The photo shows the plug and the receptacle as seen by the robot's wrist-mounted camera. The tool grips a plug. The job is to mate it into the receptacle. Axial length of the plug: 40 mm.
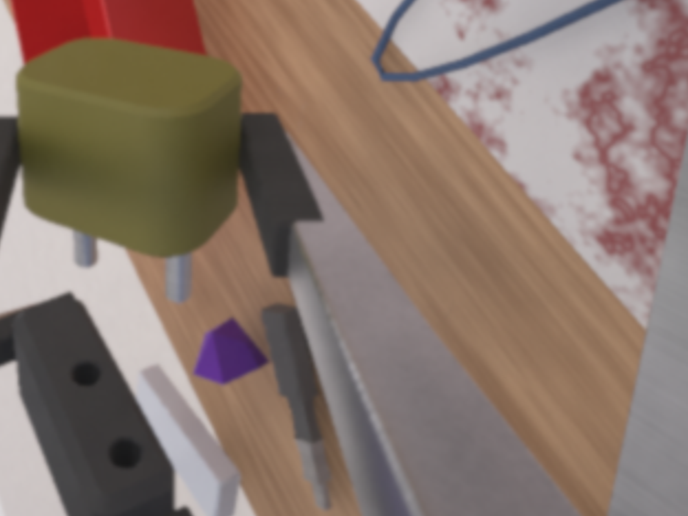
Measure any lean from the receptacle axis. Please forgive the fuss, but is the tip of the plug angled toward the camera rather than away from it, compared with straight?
Yes
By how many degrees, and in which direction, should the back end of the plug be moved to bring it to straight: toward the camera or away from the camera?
7°, toward the camera
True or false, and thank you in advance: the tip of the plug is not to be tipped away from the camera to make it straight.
False
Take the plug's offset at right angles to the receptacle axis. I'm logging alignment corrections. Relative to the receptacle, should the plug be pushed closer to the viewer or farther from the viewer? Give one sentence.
It should be pushed closer to the viewer.
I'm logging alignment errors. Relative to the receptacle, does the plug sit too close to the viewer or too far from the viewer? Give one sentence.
It sits too far from the viewer.
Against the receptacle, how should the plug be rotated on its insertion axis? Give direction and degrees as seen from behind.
Clockwise 34°
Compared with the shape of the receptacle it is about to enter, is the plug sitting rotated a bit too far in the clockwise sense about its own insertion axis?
No
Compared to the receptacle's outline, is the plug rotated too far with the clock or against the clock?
against
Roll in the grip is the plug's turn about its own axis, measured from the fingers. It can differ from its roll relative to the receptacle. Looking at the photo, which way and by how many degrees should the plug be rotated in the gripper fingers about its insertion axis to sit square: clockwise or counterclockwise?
counterclockwise, 31°
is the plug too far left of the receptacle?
no
